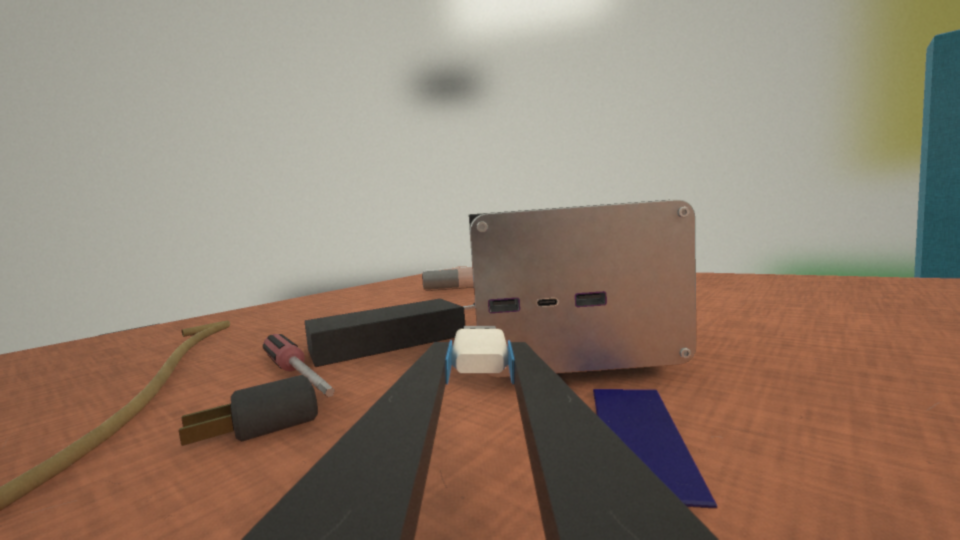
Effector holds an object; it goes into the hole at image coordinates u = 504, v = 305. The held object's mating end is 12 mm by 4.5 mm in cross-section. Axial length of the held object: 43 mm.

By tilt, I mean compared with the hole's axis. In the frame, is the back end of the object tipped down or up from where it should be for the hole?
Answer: up

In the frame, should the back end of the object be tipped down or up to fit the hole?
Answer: down

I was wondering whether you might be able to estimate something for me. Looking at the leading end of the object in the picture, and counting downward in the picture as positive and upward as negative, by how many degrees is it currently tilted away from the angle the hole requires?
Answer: +3°

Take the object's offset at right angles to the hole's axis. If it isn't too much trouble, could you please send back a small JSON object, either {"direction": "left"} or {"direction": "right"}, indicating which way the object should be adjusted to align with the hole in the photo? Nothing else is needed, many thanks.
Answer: {"direction": "right"}

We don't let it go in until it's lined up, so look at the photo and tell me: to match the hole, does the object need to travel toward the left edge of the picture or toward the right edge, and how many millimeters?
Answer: Toward the right edge, 10.5 mm

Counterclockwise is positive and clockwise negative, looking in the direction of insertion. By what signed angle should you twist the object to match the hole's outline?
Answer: +4°

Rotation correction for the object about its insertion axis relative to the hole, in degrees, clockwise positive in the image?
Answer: -4

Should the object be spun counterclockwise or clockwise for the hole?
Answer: Counterclockwise

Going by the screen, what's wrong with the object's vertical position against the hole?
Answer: It's low

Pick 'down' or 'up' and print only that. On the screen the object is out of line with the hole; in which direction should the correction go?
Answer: up
